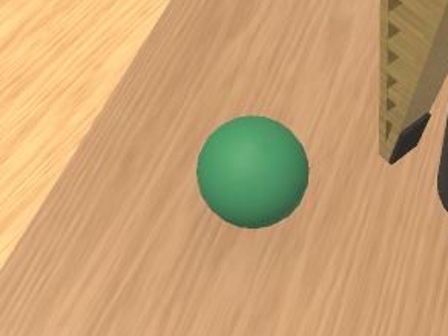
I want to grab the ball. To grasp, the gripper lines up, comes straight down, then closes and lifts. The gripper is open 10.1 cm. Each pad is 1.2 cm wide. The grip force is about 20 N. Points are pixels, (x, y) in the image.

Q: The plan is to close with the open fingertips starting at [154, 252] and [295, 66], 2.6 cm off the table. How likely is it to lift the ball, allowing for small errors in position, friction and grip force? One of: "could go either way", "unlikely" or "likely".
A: could go either way
